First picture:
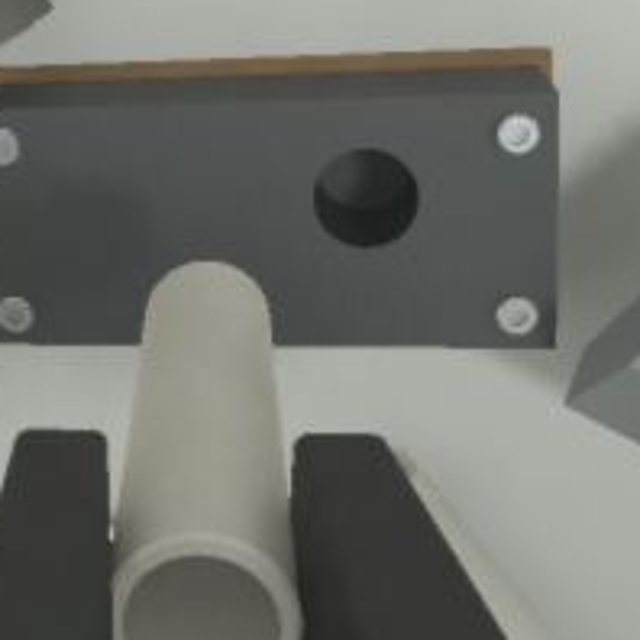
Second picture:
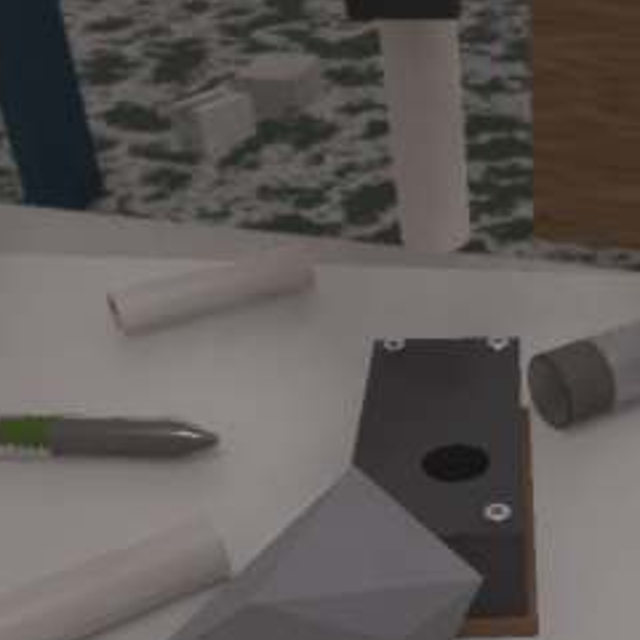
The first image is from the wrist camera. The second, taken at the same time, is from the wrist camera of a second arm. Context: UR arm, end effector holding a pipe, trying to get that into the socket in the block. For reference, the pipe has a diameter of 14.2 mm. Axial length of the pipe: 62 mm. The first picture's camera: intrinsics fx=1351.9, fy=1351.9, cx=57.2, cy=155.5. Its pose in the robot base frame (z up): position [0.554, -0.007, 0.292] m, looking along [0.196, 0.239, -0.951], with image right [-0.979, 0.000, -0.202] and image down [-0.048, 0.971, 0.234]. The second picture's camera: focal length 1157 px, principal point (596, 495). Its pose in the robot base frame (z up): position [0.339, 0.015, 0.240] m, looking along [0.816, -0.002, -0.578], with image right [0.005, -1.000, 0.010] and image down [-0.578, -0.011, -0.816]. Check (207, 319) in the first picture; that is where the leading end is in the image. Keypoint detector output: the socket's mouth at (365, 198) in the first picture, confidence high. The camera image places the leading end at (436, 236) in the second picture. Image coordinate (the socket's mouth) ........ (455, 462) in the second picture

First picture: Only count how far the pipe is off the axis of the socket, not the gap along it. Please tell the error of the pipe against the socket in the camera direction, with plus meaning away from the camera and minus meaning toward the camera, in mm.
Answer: +4.5 mm

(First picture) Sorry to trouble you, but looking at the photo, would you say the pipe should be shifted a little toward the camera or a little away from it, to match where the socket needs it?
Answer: toward
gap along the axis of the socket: 44.6 mm
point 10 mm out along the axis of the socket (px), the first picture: (366, 218)
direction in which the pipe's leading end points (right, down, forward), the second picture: [-0.01, 0.76, 0.65]
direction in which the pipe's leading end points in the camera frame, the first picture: [0.11, -0.23, 0.97]
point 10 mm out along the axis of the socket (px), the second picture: (453, 423)
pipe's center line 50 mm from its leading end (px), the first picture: (202, 541)

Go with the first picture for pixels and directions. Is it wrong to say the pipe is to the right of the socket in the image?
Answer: Yes
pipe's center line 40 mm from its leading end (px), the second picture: (419, 41)
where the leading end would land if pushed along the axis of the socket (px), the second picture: (449, 418)
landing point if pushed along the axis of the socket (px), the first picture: (236, 213)

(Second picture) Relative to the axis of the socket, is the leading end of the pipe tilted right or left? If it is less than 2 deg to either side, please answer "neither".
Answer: neither

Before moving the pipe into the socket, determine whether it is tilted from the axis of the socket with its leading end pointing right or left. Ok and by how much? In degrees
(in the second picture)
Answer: right, 1 deg
